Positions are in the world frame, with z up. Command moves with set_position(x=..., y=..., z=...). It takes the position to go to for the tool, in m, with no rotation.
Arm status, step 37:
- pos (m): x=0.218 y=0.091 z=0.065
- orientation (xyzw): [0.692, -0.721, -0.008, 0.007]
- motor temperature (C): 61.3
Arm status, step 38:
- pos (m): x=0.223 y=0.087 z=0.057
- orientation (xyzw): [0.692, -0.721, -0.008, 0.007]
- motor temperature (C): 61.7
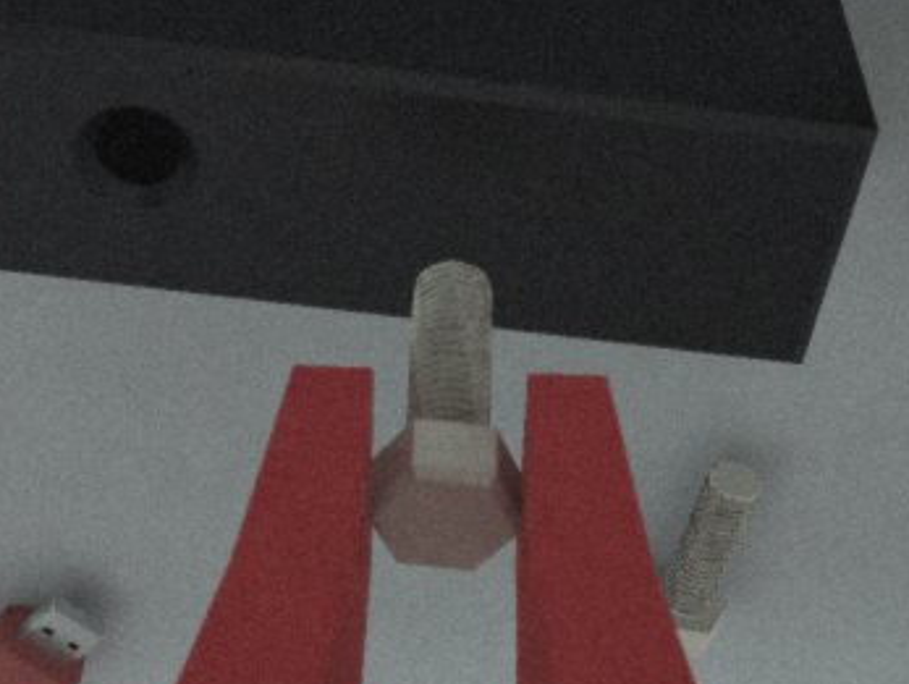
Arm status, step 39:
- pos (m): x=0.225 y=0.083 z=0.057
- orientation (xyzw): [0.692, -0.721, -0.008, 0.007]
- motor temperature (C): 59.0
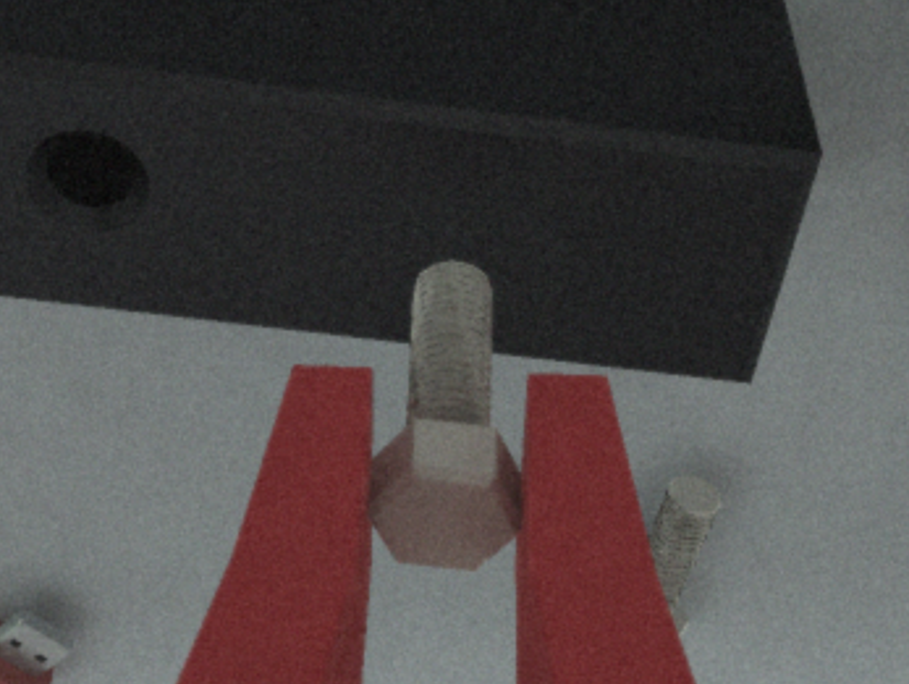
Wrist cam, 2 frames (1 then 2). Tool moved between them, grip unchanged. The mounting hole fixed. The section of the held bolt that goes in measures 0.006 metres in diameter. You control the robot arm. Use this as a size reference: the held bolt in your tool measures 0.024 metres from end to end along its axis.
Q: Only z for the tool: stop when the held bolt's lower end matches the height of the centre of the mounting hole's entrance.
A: set_position(x=0.225, y=0.083, z=0.046)
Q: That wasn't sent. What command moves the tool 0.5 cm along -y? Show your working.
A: Now at x=0.225 y=0.083 z=0.057
Move by x=0.000 y=-0.005 z=0.000
x: 0.225 + 0.000 = 0.225
y: 0.083 - 0.005 = 0.078
z: 0.057 + 0.000 = 0.057
=> set_position(x=0.225, y=0.078, z=0.057)
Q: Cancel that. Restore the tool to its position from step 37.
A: set_position(x=0.218, y=0.091, z=0.065)
